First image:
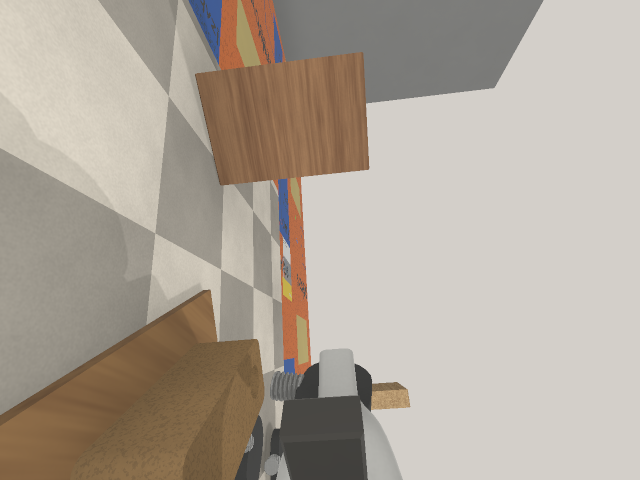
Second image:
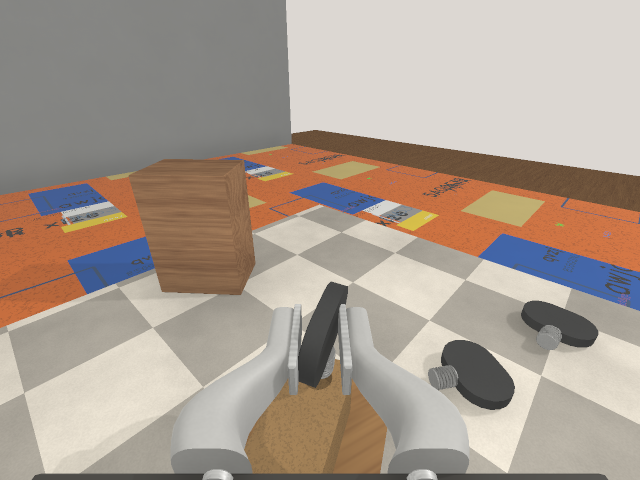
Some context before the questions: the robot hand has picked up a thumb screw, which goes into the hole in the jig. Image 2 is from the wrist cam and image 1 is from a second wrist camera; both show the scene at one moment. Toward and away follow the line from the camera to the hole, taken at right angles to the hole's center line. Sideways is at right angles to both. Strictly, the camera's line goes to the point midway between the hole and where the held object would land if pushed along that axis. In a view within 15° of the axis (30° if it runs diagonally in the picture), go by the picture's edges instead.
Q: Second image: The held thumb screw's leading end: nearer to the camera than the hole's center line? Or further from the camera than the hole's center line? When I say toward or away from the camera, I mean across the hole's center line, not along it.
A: nearer
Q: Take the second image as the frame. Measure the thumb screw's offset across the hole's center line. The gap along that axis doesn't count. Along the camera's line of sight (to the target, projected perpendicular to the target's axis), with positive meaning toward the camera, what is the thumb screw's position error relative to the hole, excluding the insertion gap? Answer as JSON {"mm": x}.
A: {"mm": 1.3}
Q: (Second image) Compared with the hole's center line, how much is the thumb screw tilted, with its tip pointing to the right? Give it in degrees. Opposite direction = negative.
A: -3
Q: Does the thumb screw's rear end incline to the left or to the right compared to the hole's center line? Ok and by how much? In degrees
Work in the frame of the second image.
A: right, 3 degrees
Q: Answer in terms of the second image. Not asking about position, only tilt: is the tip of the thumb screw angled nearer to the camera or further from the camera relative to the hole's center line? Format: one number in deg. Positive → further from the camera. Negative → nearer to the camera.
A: 10
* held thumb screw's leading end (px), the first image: (274, 385)
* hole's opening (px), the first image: (254, 381)
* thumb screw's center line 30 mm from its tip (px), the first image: (357, 395)
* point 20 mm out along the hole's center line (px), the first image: (309, 377)
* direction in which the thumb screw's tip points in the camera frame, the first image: [-0.98, -0.03, 0.19]
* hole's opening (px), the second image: (317, 377)
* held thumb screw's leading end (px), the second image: (320, 366)
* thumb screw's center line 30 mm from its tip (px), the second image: (326, 315)
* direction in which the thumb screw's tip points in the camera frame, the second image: [-0.06, 0.79, 0.61]
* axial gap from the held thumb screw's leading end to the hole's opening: 7.2 mm
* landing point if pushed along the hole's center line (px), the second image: (320, 380)
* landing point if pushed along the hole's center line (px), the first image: (254, 386)
